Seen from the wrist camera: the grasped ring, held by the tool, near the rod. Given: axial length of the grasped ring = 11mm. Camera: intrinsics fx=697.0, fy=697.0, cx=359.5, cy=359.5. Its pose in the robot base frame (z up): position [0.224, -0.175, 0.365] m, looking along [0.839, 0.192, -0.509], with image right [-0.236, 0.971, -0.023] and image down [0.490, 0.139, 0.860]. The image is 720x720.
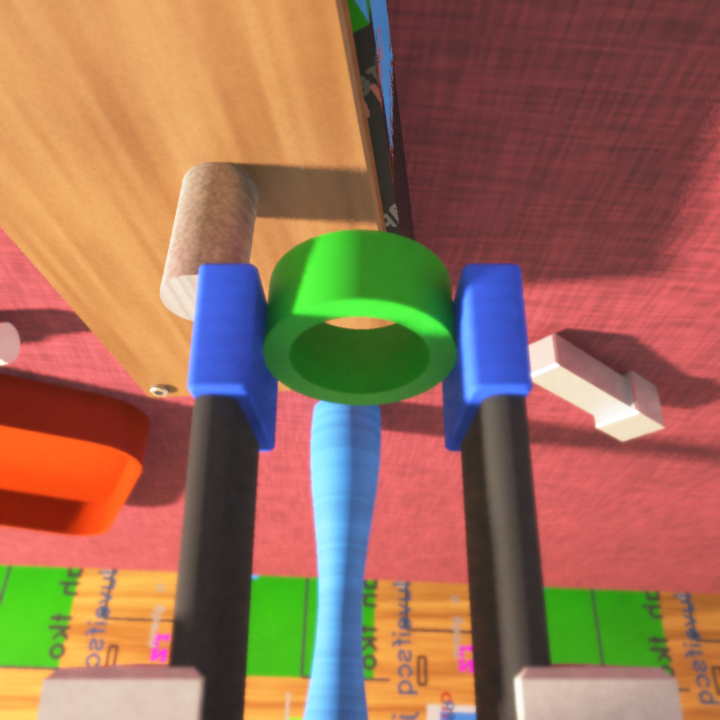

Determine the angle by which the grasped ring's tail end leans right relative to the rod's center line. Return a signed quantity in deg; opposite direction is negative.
0
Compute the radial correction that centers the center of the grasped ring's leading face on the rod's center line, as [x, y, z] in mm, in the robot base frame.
[14.0, -21.5, 0.0]
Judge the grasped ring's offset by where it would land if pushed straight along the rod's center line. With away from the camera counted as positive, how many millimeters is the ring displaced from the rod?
-12.2 mm
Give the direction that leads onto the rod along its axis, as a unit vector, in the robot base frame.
[0.00, 0.00, -1.00]
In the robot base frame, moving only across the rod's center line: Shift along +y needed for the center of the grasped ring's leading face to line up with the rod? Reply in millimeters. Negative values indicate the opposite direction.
-21.5
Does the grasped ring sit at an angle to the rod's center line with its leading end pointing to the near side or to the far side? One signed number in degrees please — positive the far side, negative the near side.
2
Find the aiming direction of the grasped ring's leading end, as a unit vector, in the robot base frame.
[0.04, 0.00, -1.00]
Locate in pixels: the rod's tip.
(202, 300)
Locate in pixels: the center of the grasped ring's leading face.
(360, 290)
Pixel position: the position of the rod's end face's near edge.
(200, 275)
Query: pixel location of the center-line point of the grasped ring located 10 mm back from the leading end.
(359, 351)
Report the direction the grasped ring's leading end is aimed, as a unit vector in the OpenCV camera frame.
[0.01, -0.84, 0.54]
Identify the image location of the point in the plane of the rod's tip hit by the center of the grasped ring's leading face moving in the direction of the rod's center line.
(361, 268)
